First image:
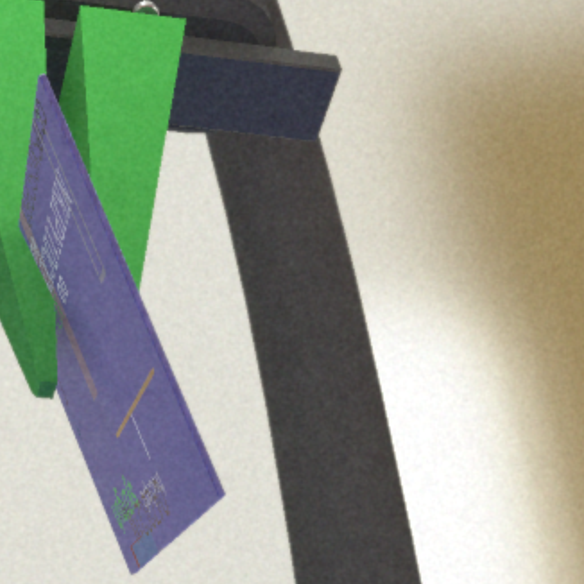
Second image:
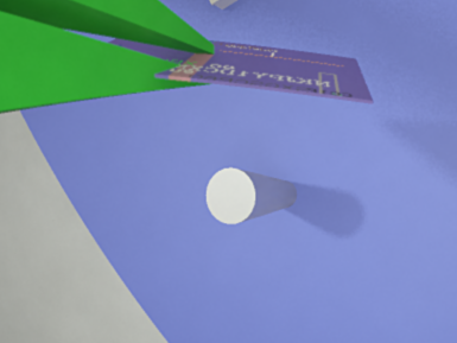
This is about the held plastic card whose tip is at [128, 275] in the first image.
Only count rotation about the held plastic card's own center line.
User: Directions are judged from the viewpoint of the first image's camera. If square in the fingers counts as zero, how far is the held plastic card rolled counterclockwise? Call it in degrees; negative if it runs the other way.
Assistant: 24

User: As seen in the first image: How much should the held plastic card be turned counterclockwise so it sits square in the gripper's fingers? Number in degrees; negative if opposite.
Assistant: -24

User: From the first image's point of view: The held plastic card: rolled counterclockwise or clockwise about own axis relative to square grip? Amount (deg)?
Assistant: 24° counterclockwise

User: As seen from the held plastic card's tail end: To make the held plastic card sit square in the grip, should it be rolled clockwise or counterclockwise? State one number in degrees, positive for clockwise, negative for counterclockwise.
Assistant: -24
